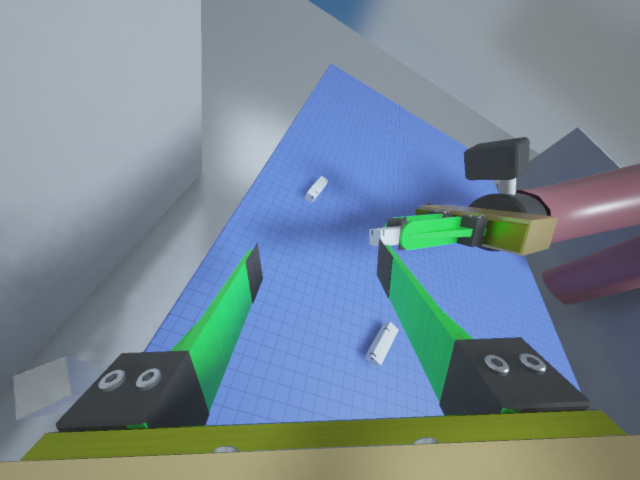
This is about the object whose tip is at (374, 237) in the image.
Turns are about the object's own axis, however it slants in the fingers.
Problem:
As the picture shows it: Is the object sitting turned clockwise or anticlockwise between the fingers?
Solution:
Anticlockwise
